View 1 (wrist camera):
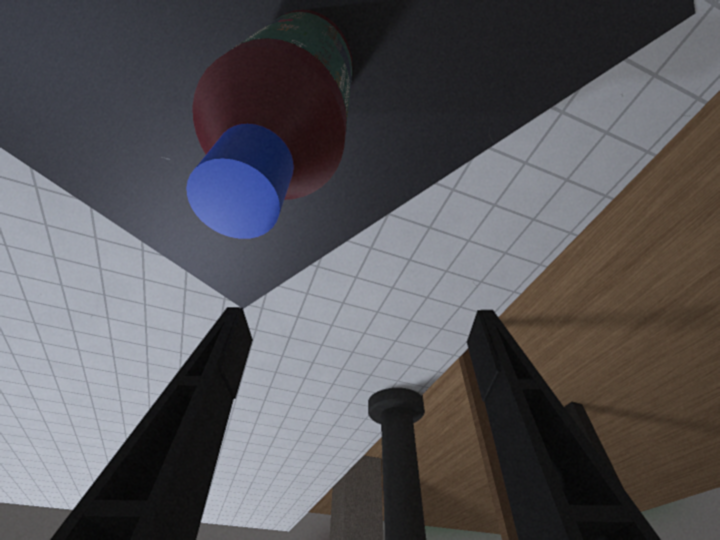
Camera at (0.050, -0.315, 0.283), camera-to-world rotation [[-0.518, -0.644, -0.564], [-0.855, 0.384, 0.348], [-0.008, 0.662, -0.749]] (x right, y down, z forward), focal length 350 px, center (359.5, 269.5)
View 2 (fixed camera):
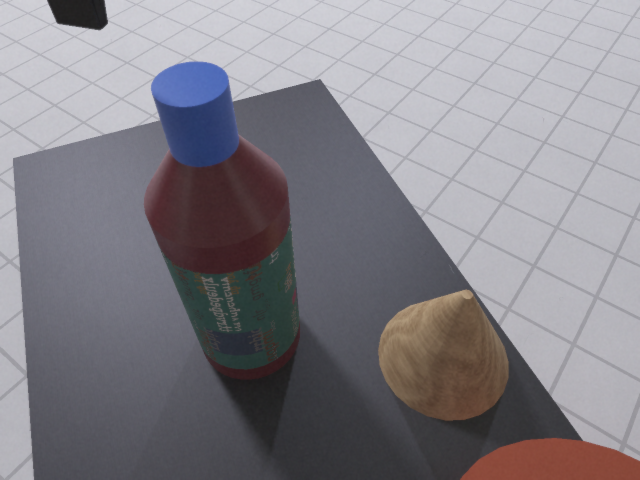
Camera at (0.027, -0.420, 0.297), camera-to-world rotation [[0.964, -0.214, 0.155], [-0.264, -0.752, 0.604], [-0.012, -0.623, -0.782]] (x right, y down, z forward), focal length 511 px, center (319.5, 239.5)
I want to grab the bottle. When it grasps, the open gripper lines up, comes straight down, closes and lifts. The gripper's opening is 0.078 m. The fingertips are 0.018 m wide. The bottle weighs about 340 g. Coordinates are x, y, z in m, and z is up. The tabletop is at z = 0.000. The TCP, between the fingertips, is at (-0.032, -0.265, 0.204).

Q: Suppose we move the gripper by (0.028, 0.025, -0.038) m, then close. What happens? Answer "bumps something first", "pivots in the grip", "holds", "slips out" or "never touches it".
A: never touches it

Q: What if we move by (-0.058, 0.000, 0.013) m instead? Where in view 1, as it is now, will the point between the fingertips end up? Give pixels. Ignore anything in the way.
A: (432, 426)

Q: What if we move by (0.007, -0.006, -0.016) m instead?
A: (363, 274)
